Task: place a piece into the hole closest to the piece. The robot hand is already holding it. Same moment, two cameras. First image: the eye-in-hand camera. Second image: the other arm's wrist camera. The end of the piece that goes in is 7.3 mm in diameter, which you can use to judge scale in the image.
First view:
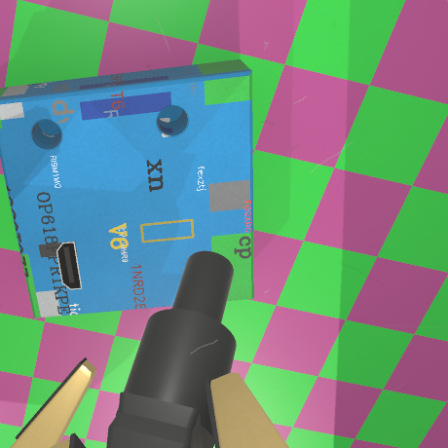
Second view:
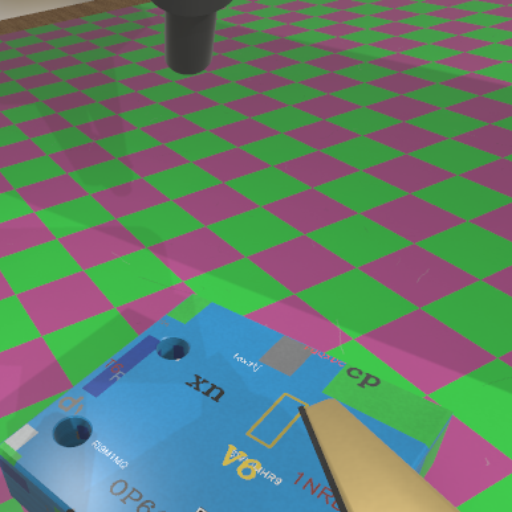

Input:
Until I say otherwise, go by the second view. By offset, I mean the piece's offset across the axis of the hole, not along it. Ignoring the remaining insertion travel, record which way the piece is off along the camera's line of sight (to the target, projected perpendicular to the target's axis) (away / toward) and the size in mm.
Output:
Toward, 3.1 mm
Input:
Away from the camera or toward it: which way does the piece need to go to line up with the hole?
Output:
away
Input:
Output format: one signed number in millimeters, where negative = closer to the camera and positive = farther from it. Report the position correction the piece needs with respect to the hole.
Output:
3.1
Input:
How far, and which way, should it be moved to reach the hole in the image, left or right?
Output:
4.8 mm left
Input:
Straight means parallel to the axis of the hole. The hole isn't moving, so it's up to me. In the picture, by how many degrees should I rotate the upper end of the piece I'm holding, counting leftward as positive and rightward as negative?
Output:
3°
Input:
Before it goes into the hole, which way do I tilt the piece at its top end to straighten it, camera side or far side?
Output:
Far side
